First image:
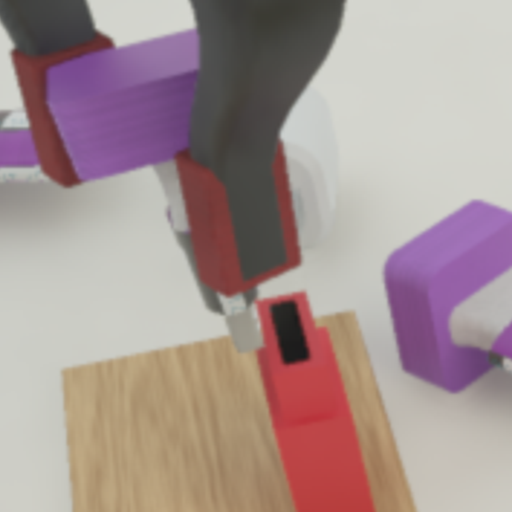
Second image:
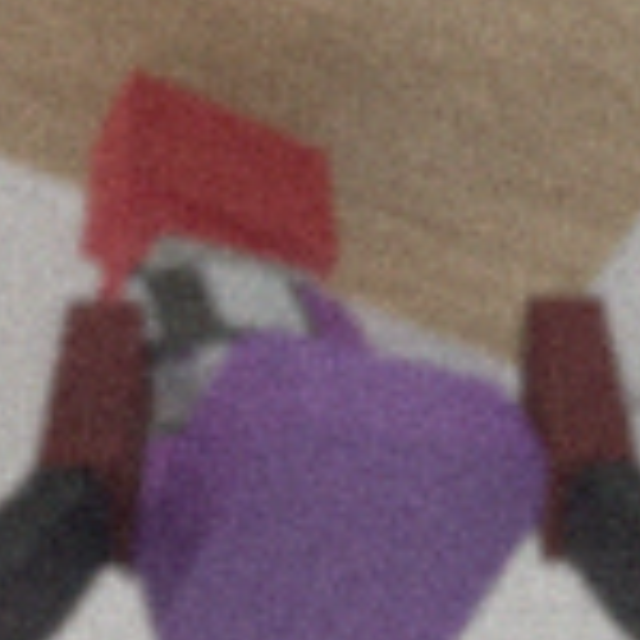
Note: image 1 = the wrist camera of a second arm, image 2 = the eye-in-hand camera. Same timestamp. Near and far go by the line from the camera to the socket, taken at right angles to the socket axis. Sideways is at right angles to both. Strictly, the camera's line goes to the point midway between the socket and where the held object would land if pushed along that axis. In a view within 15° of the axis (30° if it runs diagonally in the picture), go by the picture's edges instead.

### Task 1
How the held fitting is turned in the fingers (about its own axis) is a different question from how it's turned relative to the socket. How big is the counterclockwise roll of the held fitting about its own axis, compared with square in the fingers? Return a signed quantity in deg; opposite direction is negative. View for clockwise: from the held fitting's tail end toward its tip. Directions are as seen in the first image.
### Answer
-27
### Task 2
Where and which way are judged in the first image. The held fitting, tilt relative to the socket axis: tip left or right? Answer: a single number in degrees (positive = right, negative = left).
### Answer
5
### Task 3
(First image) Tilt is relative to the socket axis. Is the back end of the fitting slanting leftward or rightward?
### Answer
It slants leftward.
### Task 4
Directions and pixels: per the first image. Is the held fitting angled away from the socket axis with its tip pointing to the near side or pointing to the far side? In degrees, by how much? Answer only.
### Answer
13° to the near side
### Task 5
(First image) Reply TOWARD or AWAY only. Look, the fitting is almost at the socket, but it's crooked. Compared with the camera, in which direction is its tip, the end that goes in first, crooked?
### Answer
TOWARD
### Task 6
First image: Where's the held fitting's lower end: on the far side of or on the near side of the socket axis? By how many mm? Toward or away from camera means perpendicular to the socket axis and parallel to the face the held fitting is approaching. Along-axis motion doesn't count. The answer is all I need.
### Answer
1 mm to the near side
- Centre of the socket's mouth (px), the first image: x=289, y=331
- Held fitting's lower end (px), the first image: x=246, y=331
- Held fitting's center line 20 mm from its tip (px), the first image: x=202, y=214
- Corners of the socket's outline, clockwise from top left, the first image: x=267, y=304, x=295, y=298, x=312, y=360, x=283, y=366
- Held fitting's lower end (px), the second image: x=229, y=268
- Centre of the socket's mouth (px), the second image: x=209, y=305
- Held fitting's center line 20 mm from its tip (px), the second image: x=281, y=387
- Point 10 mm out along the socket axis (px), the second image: x=209, y=362
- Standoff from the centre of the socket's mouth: 2 mm
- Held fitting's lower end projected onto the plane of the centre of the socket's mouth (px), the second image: x=229, y=257
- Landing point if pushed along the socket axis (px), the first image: x=249, y=342
